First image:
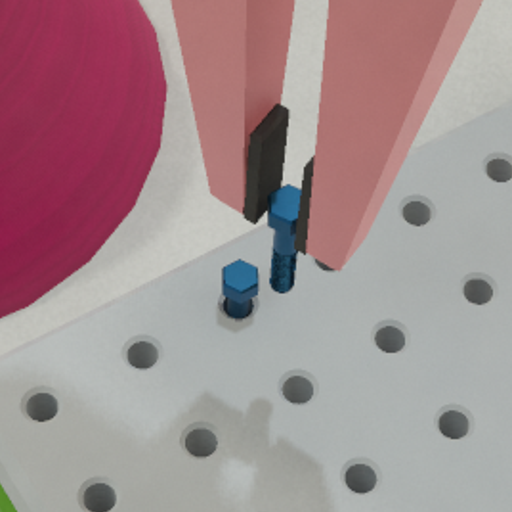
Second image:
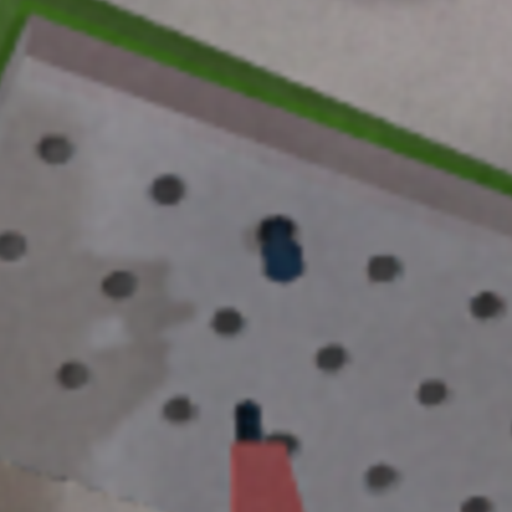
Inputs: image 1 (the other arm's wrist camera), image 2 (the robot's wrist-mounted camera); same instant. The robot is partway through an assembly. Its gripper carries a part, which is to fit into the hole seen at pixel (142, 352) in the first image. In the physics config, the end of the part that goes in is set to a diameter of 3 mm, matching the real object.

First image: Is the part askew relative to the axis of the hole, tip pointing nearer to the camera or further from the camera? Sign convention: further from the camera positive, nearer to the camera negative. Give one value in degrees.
1
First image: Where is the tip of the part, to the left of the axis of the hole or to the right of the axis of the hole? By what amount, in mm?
16.9 mm right
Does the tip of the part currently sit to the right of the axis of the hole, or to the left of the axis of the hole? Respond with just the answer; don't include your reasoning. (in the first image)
Right
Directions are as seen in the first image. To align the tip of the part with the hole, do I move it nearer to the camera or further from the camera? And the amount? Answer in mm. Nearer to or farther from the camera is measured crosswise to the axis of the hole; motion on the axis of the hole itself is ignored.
1.2 mm further
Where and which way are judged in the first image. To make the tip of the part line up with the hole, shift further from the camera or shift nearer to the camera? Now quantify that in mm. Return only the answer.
1.2 mm further
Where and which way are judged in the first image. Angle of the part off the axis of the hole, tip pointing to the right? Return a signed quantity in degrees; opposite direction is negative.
1
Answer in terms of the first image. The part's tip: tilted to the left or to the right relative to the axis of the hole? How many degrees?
1 degree right
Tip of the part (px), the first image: (281,283)
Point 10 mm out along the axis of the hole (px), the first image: (141,314)
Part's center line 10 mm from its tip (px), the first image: (286,238)
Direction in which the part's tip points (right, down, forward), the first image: [-0.08, 0.46, 0.89]
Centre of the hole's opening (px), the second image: (168,193)
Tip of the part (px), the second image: (247,410)
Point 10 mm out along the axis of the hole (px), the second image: (171,241)
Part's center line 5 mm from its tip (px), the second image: (250,442)
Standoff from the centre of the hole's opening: 20.9 mm
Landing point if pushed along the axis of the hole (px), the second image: (232,295)
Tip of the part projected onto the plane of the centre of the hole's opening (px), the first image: (271,366)
